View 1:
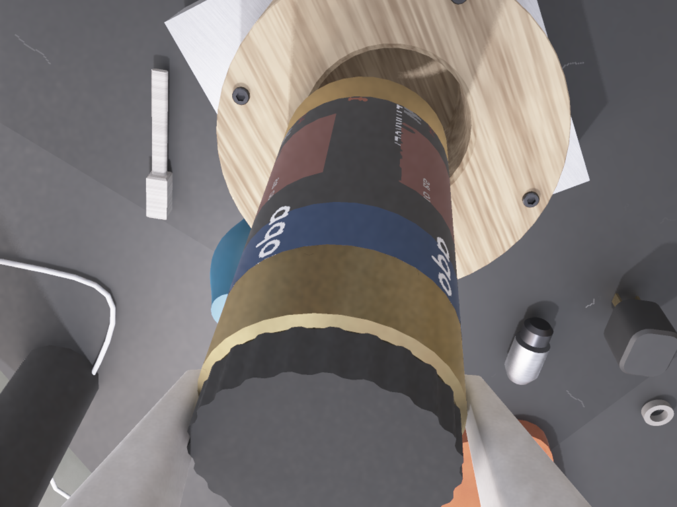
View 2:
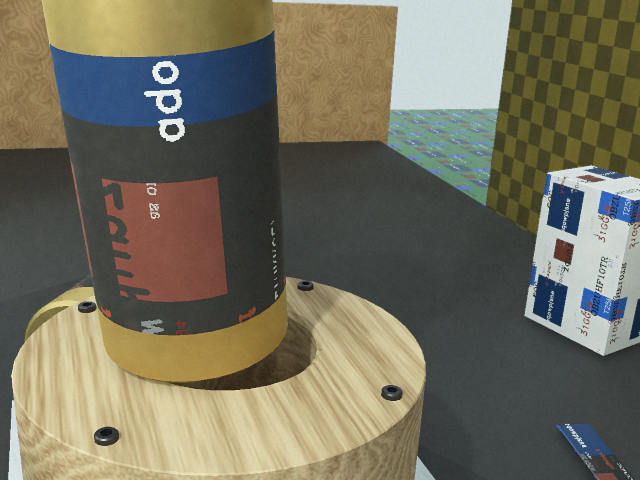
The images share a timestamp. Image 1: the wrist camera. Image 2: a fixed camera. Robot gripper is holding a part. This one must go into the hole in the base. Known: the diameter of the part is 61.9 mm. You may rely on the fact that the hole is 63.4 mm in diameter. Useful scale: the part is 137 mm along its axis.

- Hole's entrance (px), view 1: [388, 133]
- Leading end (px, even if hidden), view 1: [365, 152]
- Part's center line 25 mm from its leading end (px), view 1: [360, 186]
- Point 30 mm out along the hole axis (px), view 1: [390, 163]
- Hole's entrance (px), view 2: [226, 339]
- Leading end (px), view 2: [197, 331]
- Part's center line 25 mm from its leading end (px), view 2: [190, 266]
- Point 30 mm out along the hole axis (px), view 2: [226, 260]
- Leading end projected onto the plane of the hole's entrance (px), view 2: [197, 345]
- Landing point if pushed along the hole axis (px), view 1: [365, 146]
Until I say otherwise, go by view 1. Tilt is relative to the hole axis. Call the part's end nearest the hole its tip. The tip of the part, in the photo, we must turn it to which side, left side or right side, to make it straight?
left
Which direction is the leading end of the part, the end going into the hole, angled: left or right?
right
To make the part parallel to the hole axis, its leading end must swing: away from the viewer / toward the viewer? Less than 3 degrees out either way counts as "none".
Away
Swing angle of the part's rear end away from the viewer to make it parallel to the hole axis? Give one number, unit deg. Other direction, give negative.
-7
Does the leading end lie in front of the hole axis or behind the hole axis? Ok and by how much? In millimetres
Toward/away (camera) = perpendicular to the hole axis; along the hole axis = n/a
5 mm behind
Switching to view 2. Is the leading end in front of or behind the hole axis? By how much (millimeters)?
4 mm in front
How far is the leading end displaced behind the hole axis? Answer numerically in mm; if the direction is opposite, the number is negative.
-4
